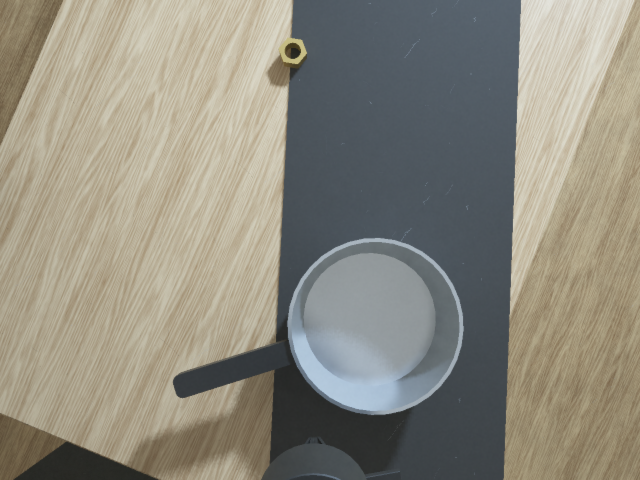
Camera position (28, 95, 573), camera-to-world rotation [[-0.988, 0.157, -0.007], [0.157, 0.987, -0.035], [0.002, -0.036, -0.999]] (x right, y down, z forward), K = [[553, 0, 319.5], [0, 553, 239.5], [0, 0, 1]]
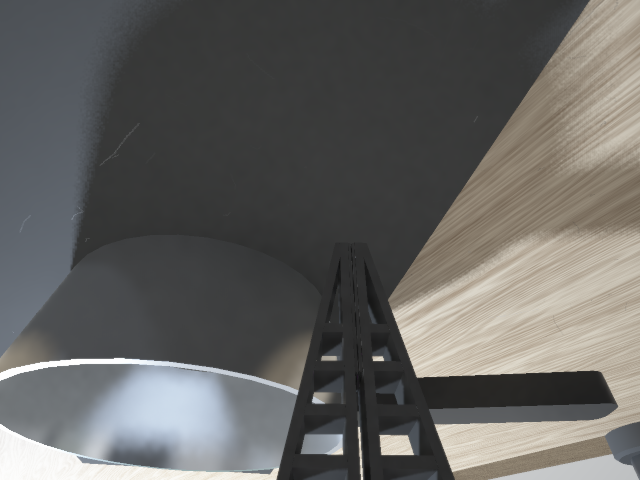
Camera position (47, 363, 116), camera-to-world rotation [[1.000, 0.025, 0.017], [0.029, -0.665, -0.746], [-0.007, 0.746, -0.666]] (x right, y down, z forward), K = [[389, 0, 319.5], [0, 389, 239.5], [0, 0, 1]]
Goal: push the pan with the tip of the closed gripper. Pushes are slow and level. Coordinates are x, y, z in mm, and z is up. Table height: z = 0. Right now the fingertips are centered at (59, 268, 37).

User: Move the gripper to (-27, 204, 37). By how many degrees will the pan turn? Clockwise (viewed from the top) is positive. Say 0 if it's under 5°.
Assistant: -30
